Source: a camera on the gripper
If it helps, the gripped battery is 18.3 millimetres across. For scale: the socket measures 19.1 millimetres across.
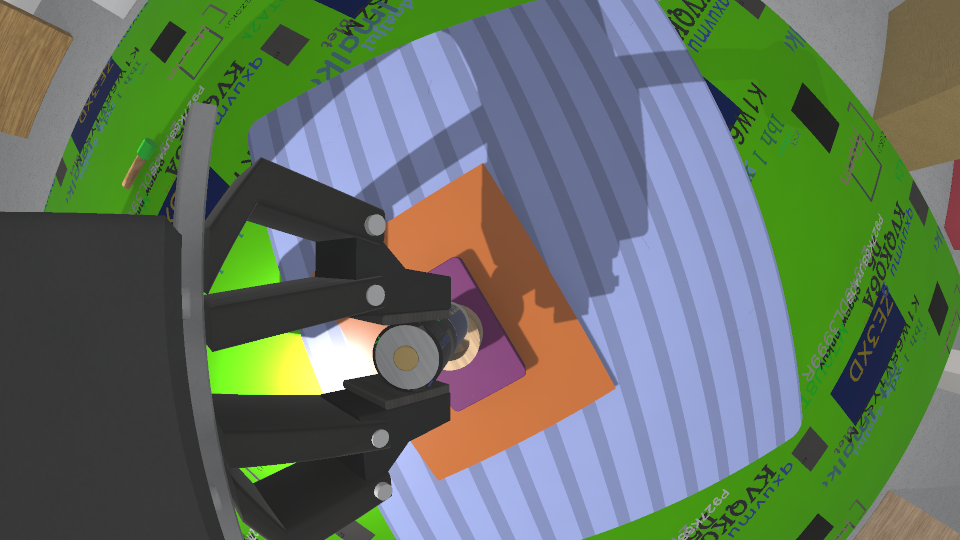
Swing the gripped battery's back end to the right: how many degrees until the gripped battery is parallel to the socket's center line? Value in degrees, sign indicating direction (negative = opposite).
0.0
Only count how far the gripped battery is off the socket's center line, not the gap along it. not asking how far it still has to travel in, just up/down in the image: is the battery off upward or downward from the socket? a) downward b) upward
b
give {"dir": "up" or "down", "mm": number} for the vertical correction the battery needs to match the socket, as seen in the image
{"dir": "down", "mm": 8.6}
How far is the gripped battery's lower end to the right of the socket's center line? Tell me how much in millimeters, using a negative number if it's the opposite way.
1.1
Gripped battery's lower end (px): (447, 323)
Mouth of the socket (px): (448, 339)
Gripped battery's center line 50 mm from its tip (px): (420, 346)
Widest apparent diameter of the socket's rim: 44 px
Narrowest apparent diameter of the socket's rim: 42 px
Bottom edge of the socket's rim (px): (448, 360)
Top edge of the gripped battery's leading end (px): (447, 301)
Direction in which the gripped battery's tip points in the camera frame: [0.08, 0.00, 1.00]
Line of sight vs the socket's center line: 13.8°
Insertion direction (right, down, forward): [0.08, -0.01, 1.00]
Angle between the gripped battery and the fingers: 37.2°
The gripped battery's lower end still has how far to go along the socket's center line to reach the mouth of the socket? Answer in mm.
Can't tell exactly from nearly end-on: probably 5 to 23 mm. A look from the side would help.
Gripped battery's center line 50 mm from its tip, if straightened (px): (419, 347)
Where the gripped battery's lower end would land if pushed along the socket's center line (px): (450, 320)
